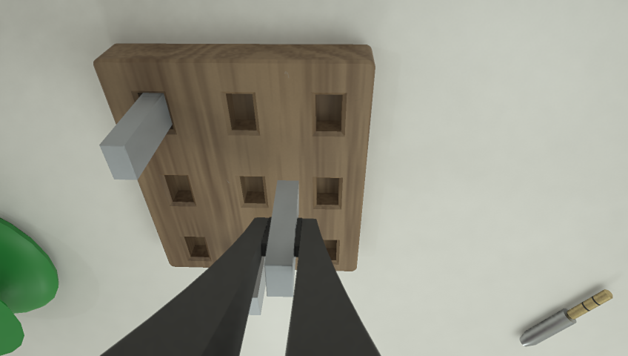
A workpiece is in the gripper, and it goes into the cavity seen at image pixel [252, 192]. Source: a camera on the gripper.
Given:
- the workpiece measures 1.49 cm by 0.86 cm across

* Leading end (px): (288, 195)
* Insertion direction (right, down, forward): [0.04, -0.63, 0.78]
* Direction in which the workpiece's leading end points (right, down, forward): [0.01, -0.57, 0.82]
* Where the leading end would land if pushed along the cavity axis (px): (292, 164)
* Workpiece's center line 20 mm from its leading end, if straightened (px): (283, 230)
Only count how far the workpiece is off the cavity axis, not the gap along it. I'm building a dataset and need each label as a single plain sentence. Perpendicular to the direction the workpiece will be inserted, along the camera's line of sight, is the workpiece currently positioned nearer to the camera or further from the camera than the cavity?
It is positioned nearer to the camera.
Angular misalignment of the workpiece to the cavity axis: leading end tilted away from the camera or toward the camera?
Away
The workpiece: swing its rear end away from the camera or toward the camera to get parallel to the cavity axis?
Away
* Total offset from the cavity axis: 26.5 mm
